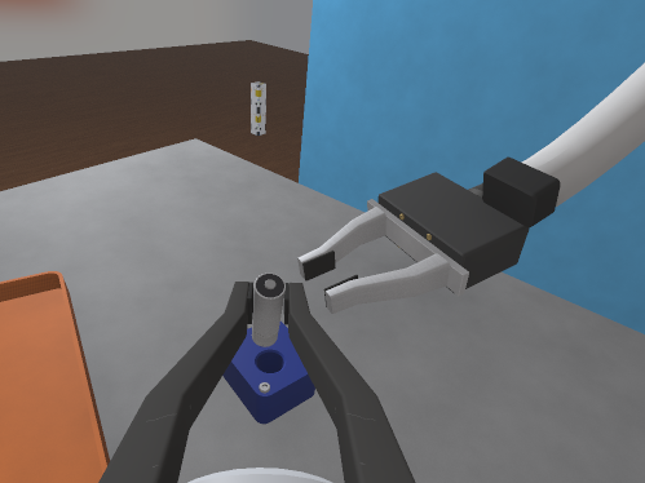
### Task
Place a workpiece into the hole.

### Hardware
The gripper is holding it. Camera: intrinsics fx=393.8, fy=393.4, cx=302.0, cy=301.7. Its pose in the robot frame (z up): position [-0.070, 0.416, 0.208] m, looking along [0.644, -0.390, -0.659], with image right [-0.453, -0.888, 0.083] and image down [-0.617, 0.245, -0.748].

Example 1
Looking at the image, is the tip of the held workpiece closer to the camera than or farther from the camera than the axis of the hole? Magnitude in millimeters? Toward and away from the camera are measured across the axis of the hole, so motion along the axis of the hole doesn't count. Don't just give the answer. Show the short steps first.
Leading end at (264, 335), hole at (270, 361)
Gap along the axis ≈ 20.7 mm
Pushed straight in, it lands at (263, 359)
Its miss has a component of 1.1 px farther from the camera
Scale that way ≈ 1.31 px/mm
Offset = 1.1 / 1.31 = 0.8 mm
Final answer: farther, 0.8 mm
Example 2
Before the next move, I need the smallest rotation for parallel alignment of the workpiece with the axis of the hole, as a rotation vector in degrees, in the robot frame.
[5, 16, 0]
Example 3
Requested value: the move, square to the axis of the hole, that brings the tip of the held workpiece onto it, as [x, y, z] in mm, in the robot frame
[-2.4, -3.1, 0.0]
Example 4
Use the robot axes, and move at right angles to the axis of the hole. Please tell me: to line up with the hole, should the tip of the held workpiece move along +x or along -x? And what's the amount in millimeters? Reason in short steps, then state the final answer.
Move right ≈ 3.8 mm, along [-0.42, -0.91, 0.00]
Move farther from the camera ≈ -0.9 mm, along [0.91, -0.42, 0.00]
x: 3.8 × -0.42 + -0.9 × 0.91 = -2.4 mm
Final answer: -x, 2.4 mm
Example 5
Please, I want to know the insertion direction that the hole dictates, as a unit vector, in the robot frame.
[0.00, 0.00, -1.00]
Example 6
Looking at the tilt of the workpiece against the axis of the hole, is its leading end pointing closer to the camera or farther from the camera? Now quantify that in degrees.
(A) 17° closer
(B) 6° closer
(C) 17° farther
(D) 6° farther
C
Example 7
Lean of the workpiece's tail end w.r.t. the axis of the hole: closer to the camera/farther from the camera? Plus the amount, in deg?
closer, 17°
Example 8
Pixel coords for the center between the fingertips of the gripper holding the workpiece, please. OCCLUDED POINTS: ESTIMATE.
(268, 294)
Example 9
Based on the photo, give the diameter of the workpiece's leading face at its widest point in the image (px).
26 px
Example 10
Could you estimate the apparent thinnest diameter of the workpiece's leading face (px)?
23 px
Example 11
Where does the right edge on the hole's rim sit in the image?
(284, 361)
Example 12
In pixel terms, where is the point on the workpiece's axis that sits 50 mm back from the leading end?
(270, 285)
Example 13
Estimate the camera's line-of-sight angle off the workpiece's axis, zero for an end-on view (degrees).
27°
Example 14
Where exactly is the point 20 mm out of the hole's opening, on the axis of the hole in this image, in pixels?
(271, 337)
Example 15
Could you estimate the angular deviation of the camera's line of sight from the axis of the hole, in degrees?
40°
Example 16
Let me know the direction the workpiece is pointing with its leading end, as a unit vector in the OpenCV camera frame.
[-0.13, 0.52, 0.84]
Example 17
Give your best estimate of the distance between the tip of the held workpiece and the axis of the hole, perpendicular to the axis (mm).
3.9 mm
